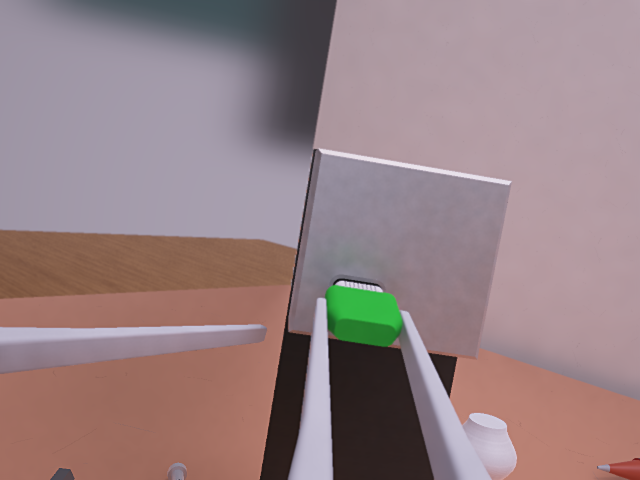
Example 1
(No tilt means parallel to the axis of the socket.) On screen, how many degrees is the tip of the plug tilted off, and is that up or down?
11°, up
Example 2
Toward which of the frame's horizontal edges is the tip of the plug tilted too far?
Toward the top edge
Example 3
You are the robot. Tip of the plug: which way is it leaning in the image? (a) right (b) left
a
